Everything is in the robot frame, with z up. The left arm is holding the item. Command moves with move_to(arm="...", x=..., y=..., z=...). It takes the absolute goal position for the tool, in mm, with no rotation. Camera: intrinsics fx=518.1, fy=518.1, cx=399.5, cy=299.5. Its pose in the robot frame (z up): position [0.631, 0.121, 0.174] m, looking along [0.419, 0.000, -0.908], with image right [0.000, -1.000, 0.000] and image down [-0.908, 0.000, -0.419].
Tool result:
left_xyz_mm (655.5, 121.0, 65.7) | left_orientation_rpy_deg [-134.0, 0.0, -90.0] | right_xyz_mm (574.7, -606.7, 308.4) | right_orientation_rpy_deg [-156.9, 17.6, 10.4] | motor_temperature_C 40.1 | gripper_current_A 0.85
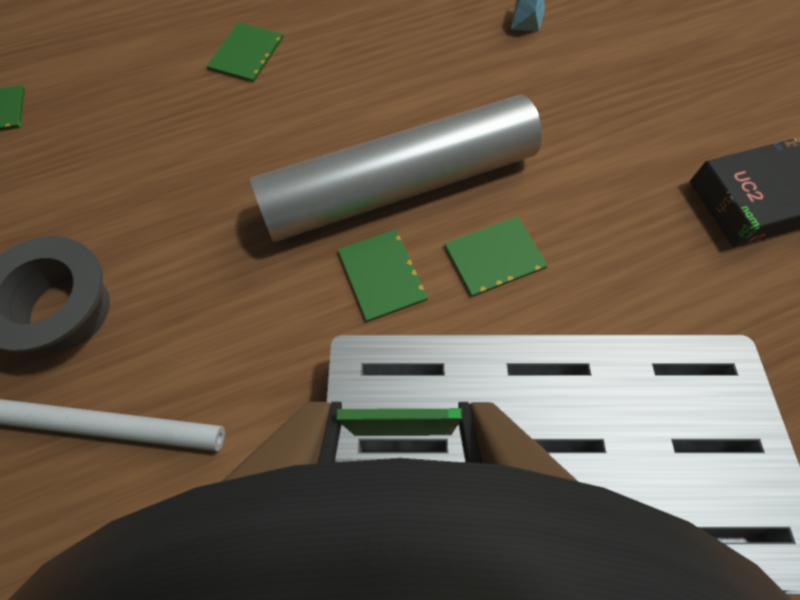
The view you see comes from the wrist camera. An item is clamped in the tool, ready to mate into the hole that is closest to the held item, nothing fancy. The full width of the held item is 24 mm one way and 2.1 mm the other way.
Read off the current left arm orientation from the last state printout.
[-134.0, 0.0, -90.0]

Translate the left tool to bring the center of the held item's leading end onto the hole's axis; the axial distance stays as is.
move_to(arm="left", x=657.5, y=120.9, z=65.5)
